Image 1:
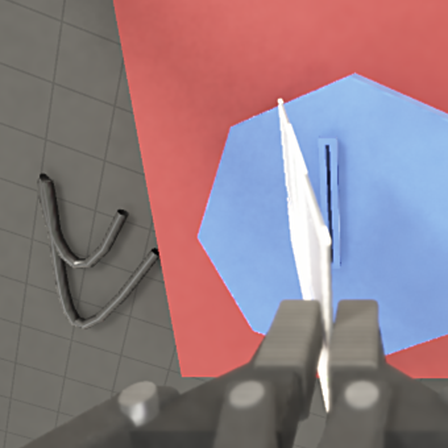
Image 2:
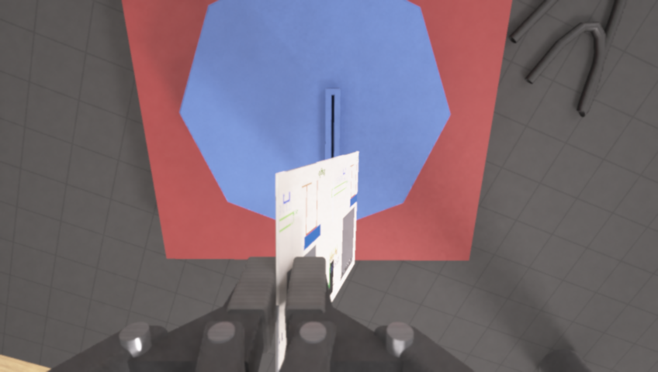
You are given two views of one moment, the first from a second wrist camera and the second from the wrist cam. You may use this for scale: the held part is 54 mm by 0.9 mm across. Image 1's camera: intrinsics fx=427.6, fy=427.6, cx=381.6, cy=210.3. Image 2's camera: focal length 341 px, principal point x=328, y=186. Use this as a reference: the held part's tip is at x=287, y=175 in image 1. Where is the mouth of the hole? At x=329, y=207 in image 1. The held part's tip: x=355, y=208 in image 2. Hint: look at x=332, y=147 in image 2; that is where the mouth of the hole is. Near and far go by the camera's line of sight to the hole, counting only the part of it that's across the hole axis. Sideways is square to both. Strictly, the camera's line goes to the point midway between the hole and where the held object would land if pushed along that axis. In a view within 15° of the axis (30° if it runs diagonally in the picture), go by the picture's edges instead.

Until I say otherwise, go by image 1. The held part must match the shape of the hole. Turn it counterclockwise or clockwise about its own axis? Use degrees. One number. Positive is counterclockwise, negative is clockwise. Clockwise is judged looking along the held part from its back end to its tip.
0
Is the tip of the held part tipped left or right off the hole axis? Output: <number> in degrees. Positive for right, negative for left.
-19
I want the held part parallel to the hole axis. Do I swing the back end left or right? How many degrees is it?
Left, 19°
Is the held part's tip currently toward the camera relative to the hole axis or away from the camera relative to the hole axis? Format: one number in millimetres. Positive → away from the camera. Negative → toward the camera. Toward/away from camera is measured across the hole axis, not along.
-14.2
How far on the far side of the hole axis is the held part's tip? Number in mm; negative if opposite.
-14.2
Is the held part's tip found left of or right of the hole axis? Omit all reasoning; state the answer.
Left
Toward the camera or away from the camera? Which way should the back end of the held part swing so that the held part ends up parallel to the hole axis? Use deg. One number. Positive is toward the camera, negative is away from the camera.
1
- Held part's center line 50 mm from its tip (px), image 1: x=306, y=254
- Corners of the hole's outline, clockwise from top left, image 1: x=325, y=146, x=329, y=146, x=333, y=261, x=329, y=261
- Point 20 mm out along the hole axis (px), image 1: x=323, y=223
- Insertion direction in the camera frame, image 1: [0.00, -0.33, 0.94]
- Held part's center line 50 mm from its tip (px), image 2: x=323, y=241
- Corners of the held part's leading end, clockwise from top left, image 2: x=356, y=154, x=358, y=154, x=354, y=260, x=352, y=260
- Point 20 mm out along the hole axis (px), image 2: x=332, y=157
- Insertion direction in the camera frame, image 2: [0.00, -0.33, 0.94]
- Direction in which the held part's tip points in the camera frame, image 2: [0.29, -0.15, 0.95]
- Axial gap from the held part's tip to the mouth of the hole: 30.4 mm
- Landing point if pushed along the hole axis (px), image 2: x=351, y=187
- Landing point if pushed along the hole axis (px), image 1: x=302, y=157
